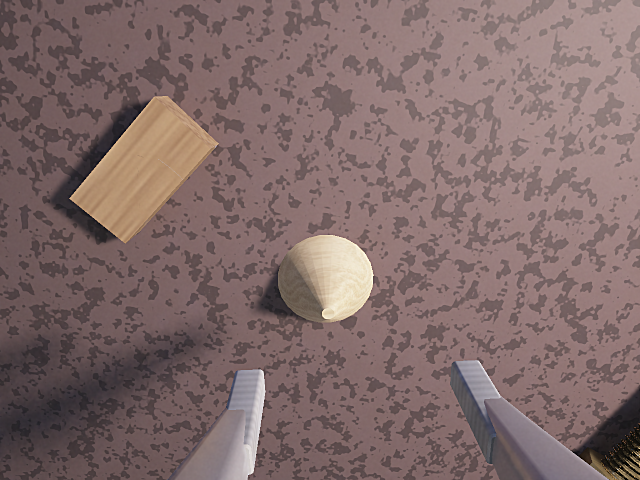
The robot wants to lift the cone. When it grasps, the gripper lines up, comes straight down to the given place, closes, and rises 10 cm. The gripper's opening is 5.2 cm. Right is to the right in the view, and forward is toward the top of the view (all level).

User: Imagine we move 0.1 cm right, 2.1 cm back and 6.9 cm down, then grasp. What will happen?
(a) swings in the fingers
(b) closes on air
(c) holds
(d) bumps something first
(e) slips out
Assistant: e

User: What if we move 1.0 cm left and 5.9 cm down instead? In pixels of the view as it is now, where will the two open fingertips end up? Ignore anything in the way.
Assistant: (254, 290) and (382, 284)

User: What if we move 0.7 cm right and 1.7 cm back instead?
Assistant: (290, 429) and (468, 422)

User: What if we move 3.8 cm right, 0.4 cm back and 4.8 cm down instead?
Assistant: (375, 311) and (510, 305)

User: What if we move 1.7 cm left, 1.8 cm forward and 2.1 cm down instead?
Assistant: (212, 290) and (380, 283)

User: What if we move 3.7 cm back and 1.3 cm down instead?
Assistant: (272, 451) and (428, 444)

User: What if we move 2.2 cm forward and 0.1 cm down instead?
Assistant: (261, 307) and (456, 299)
